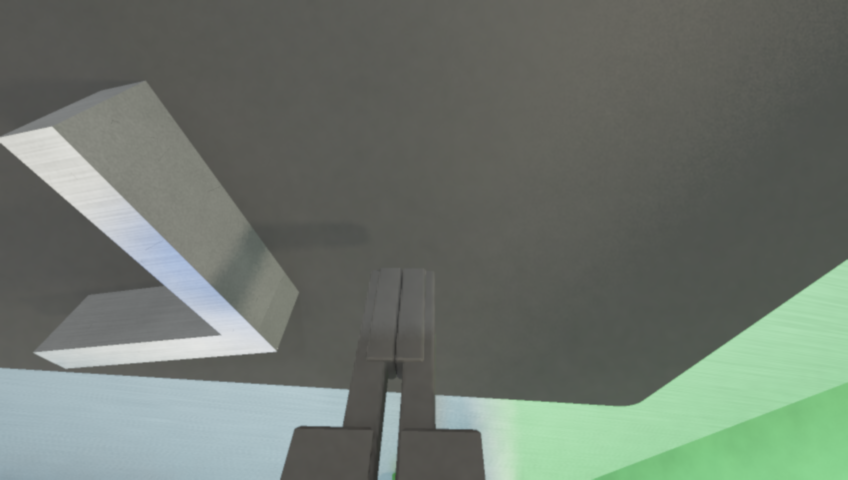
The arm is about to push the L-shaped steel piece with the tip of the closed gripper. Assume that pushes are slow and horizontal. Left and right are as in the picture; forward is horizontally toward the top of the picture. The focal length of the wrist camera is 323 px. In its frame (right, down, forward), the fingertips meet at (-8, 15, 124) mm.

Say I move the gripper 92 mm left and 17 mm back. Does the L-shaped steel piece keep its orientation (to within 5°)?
Yes
